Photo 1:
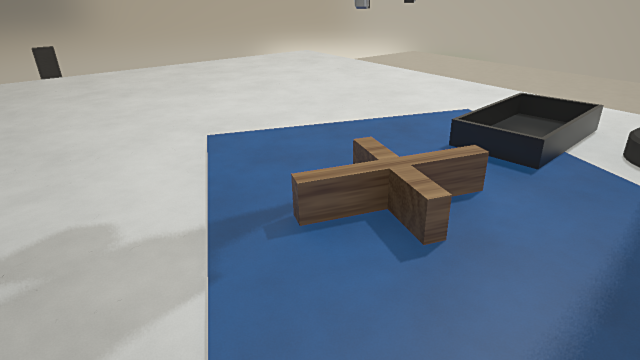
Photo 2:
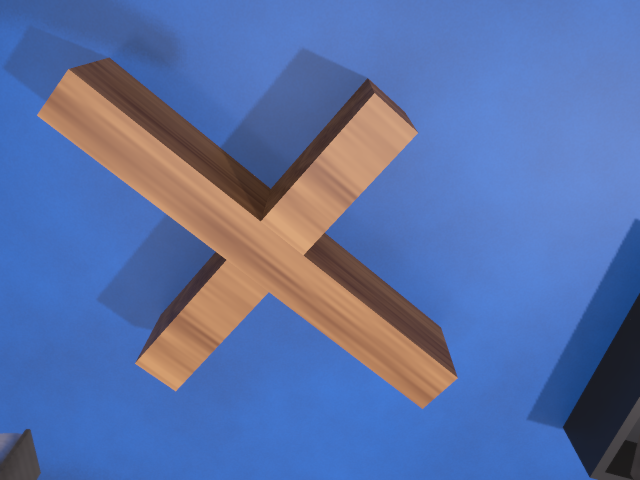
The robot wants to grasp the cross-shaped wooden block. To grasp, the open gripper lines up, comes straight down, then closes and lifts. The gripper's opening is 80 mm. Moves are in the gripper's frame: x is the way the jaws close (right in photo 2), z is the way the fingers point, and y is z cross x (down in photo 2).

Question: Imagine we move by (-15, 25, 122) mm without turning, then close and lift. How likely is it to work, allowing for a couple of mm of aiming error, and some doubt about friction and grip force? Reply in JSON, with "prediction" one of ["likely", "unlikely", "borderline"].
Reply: {"prediction": "likely"}
